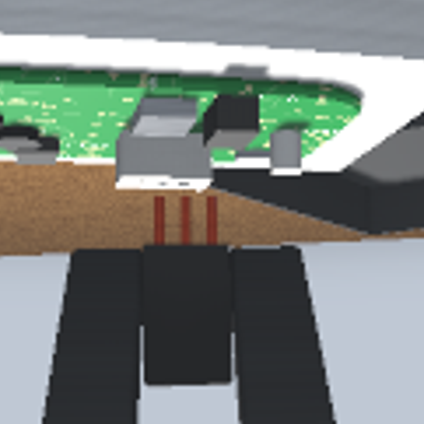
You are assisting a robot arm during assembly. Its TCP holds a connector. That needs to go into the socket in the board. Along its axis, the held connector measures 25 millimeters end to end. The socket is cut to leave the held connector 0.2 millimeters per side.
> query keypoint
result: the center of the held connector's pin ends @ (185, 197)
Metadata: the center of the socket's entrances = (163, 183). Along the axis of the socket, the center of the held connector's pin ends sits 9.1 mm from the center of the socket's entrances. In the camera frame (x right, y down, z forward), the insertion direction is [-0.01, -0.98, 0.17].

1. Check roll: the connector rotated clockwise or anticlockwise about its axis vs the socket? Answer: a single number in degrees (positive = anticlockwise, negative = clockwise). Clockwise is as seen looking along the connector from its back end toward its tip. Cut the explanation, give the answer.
12

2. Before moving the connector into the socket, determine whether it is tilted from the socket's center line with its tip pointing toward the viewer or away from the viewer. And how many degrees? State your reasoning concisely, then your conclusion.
If it were straight, the connector would be seen about 77° from end-on
It's seen about 77° from end-on
Its back end leans 77 - 77 = 0°
=> 0°
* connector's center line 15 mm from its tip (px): (186, 307)
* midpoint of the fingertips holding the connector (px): (186, 269)
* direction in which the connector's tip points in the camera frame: [-0.01, -0.98, 0.17]
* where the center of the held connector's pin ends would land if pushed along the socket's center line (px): (184, 131)
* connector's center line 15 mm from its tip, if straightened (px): (186, 307)
